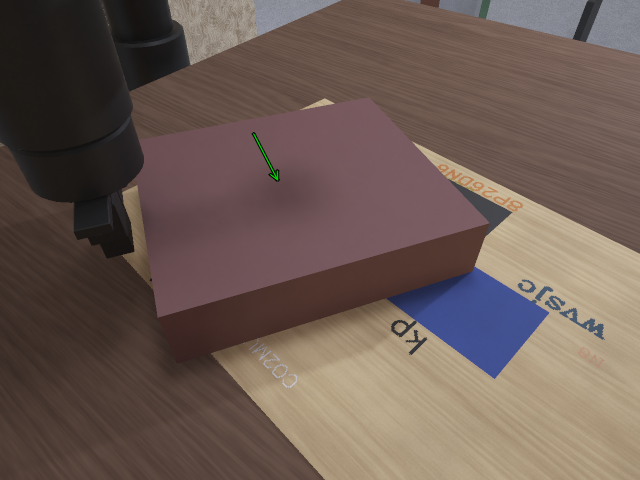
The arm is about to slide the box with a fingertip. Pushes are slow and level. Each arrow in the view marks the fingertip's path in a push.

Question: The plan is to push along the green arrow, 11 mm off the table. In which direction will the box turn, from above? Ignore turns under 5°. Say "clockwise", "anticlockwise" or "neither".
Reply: neither
